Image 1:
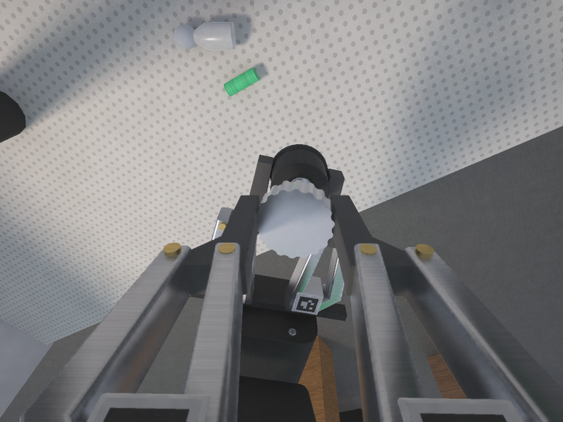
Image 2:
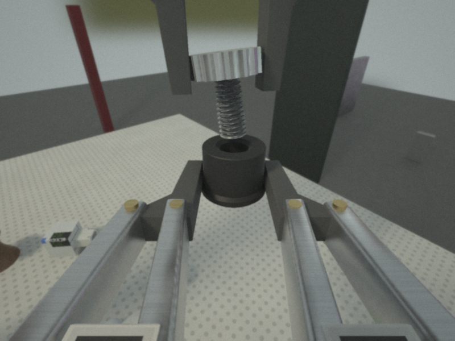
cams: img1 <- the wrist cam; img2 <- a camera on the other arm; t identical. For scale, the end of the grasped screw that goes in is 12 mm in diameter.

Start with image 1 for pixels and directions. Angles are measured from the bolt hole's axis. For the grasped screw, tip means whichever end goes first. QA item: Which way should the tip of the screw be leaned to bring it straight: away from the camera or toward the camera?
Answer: The tip should be leaned 4° toward the camera.
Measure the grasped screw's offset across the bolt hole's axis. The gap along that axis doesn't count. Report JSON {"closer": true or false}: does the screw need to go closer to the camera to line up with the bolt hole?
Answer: {"closer": false}
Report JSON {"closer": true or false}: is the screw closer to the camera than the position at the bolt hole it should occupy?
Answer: {"closer": true}
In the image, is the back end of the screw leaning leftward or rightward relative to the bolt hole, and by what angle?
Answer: Leftward, 6°
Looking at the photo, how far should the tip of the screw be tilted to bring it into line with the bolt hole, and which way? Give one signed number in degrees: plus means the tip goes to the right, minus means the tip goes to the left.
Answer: -6°
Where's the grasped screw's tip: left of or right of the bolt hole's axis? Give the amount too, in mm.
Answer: right, 0.6 mm
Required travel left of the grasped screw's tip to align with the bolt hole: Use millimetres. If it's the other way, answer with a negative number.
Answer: 0.6
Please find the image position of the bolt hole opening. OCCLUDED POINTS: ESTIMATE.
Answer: (299, 191)
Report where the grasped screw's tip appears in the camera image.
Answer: (300, 188)
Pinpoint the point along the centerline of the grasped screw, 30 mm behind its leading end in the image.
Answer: (294, 221)
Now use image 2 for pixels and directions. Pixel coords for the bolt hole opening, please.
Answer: (234, 144)
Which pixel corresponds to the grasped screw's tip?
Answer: (233, 134)
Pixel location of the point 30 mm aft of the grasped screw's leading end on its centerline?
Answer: (225, 61)
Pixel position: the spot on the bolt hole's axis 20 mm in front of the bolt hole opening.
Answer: (234, 98)
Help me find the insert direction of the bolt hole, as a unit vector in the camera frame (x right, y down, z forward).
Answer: [0.00, 0.87, 0.50]
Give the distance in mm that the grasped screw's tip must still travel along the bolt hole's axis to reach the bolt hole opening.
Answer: 3.5 mm
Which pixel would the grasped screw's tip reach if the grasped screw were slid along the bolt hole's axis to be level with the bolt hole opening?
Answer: (233, 142)
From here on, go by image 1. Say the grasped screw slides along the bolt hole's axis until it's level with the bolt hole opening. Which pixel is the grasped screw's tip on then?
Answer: (300, 185)
